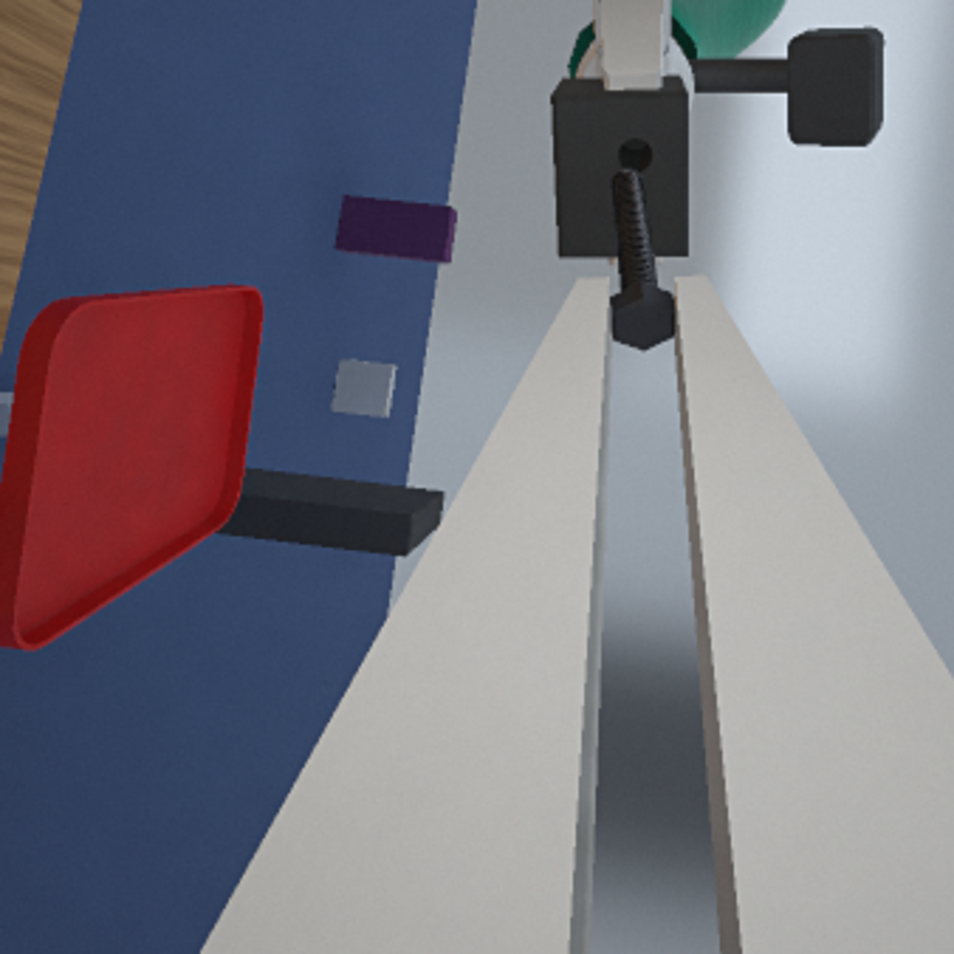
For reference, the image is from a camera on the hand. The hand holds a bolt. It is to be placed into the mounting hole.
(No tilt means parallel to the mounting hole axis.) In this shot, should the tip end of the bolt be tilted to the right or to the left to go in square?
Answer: It should be tilted to the right.

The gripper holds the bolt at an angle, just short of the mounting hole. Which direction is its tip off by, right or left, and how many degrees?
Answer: Left, 4 degrees

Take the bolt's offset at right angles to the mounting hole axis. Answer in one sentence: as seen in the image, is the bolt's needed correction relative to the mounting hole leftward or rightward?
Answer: Its needed correction is rightward.

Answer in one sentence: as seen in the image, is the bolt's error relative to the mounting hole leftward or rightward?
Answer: Its error is leftward.

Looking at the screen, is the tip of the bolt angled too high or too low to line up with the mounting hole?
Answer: Too high
